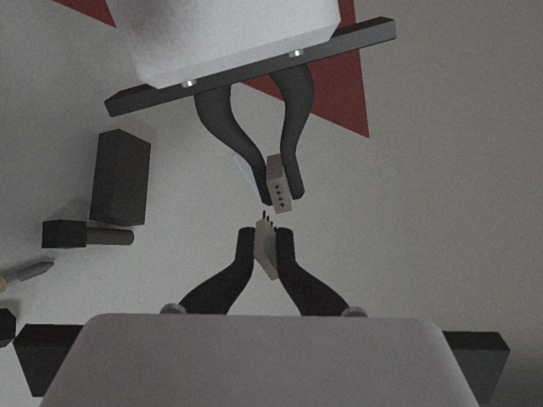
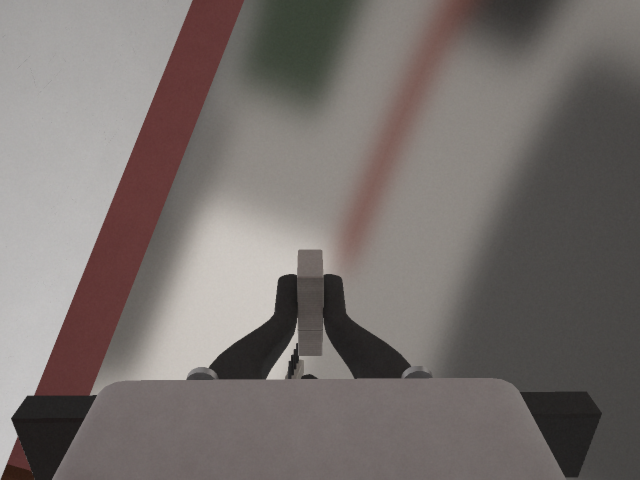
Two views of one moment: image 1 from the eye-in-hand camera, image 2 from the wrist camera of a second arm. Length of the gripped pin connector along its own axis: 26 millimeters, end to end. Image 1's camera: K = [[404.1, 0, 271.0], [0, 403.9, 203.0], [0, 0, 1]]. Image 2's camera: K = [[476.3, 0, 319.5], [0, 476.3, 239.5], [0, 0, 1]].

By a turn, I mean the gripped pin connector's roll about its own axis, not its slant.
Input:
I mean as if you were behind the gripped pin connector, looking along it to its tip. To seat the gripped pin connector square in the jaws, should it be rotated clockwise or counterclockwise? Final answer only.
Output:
clockwise
